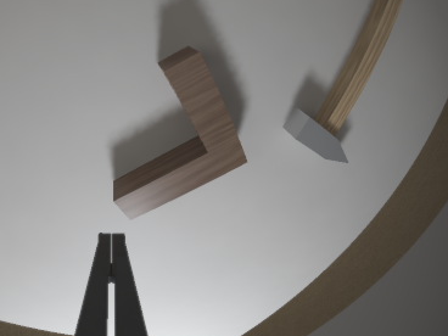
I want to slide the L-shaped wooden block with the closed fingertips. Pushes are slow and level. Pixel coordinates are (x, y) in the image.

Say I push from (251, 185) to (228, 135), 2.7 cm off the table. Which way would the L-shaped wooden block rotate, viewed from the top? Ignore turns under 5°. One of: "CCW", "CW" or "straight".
CCW

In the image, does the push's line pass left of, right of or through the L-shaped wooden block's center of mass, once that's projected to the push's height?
Right of it
